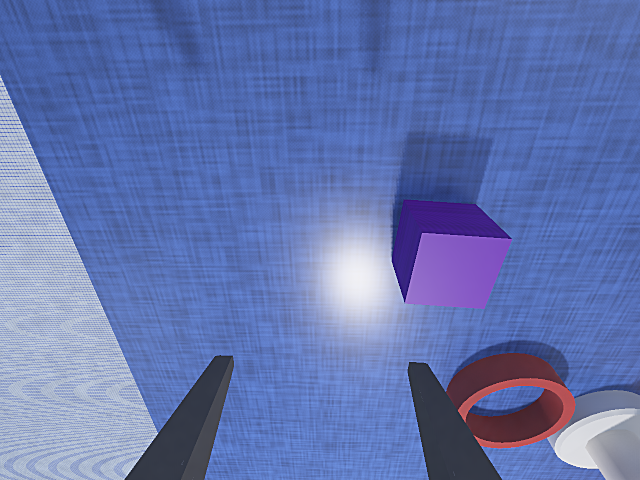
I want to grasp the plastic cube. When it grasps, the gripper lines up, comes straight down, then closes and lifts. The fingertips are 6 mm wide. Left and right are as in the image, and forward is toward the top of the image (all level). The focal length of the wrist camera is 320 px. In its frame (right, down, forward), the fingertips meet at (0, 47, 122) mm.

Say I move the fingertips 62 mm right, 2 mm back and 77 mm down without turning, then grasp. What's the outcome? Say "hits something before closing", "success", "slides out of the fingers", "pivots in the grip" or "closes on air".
success
